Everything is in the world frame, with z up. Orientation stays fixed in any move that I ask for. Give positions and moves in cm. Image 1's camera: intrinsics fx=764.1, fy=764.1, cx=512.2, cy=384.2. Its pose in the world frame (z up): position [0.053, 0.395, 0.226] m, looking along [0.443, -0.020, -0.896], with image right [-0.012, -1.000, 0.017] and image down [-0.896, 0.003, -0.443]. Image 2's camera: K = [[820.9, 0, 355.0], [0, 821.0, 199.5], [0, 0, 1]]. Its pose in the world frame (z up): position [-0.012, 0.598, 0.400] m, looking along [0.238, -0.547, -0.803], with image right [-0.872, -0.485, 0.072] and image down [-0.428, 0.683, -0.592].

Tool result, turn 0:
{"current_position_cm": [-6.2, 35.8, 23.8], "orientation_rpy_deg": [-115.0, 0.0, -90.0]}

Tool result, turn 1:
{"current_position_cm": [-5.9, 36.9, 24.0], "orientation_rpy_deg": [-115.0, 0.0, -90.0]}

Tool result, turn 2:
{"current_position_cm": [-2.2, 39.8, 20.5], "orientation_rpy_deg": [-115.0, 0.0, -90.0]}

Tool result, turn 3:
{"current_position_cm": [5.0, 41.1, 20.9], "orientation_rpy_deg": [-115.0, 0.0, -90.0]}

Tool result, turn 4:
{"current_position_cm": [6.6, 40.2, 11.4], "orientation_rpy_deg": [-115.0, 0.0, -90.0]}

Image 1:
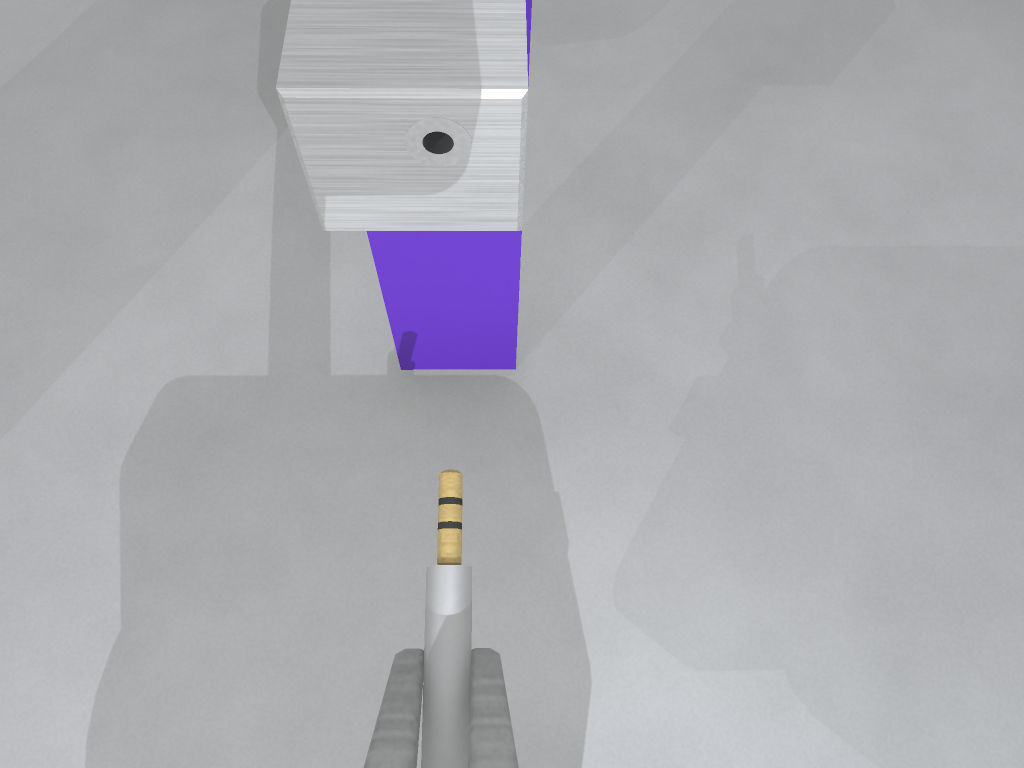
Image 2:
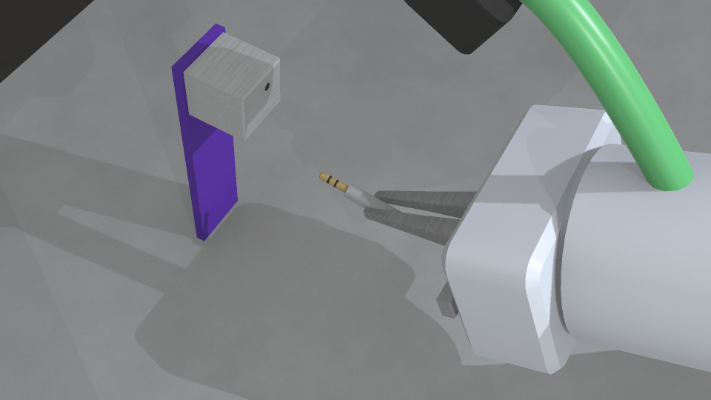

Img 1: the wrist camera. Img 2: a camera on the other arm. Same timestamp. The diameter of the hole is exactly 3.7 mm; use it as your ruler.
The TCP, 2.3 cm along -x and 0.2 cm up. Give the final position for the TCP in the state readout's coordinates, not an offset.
[4.3, 40.2, 11.6]
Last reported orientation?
[-115.0, 0.0, -90.0]
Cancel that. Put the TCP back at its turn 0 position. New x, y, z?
[-6.2, 35.8, 23.8]
